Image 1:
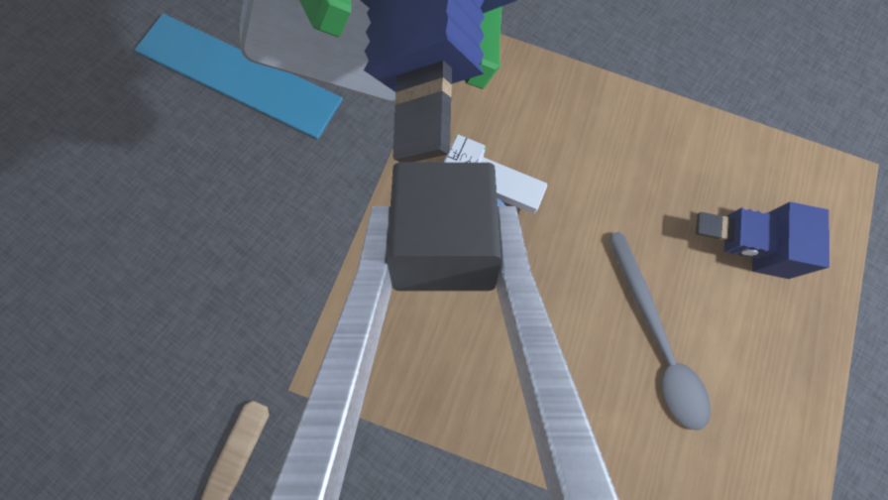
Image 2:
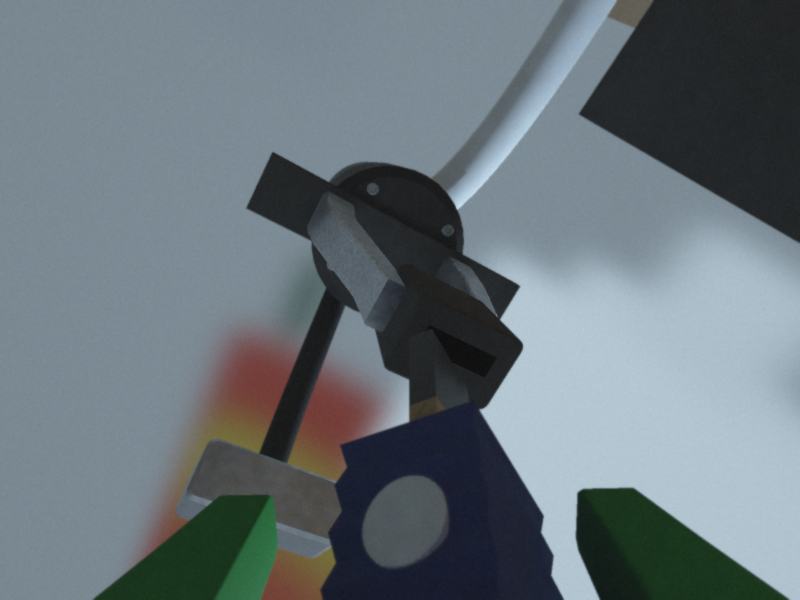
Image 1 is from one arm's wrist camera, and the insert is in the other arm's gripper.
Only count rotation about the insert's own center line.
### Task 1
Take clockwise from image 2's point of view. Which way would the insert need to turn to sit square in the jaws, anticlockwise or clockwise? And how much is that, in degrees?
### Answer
24° clockwise

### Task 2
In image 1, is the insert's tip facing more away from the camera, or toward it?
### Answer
toward
